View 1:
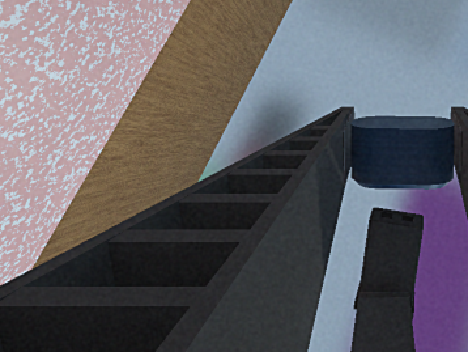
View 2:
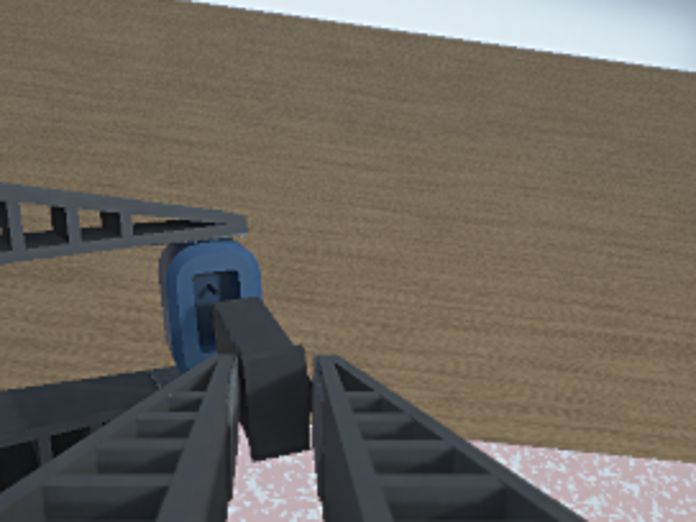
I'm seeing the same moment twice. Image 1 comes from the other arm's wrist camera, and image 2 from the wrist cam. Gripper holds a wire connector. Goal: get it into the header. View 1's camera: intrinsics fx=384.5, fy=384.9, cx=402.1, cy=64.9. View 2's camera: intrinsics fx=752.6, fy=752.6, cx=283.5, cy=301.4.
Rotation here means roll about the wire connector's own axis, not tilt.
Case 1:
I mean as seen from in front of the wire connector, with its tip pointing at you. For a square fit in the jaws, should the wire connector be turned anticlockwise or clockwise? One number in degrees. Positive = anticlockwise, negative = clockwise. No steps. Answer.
4

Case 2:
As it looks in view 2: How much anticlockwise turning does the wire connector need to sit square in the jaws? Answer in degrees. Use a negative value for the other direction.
-4

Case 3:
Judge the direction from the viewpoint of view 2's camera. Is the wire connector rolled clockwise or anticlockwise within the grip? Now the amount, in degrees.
anticlockwise, 4°

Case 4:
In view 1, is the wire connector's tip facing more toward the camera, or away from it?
toward
